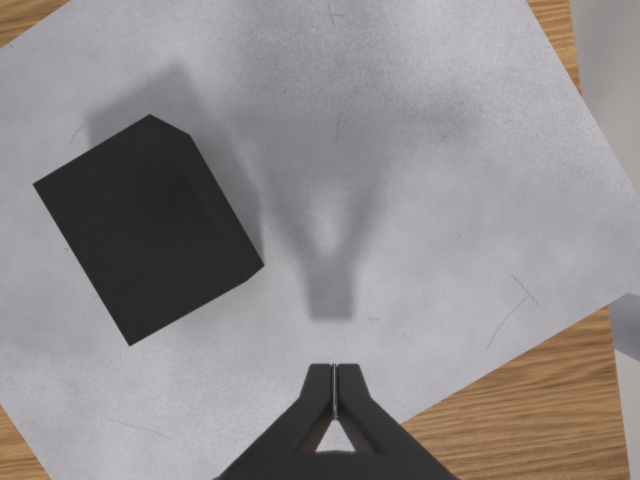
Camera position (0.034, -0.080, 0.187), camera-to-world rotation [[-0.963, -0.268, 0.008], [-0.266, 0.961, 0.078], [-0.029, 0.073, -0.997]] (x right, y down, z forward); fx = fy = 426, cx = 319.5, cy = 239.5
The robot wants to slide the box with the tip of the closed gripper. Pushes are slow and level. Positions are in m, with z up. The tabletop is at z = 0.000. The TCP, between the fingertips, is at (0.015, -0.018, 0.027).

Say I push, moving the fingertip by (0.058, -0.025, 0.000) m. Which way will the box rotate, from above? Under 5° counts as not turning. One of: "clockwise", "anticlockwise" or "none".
none
